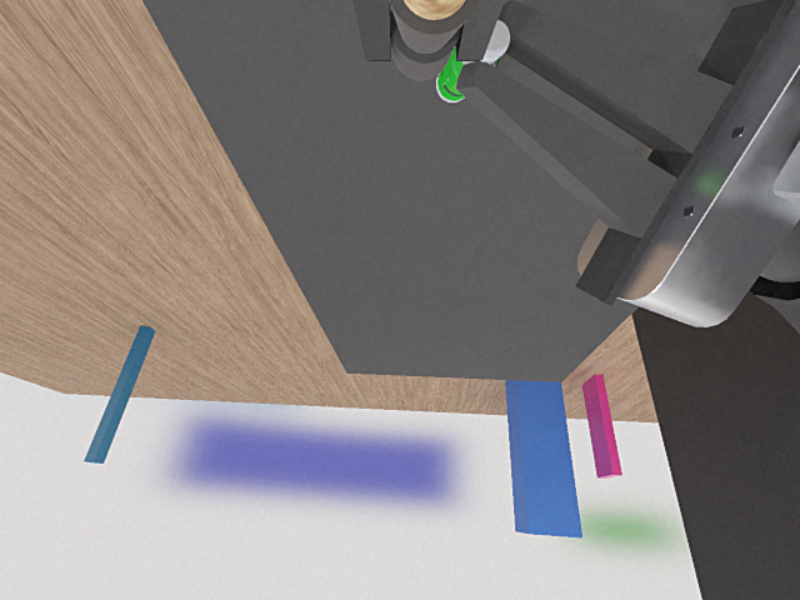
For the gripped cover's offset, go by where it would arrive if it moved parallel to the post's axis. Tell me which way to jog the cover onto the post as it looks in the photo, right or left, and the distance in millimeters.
Right, 22.6 millimeters

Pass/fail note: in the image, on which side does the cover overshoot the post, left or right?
Left

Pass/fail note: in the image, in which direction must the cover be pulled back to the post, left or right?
Right

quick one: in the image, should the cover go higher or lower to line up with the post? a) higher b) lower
a

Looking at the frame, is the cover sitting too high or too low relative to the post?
Too low

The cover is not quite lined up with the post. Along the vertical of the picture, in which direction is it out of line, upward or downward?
Downward

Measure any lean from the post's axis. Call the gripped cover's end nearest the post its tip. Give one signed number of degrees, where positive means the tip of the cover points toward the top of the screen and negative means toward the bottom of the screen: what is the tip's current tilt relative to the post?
-4

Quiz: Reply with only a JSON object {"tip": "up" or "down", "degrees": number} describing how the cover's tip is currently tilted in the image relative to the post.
{"tip": "down", "degrees": 4}
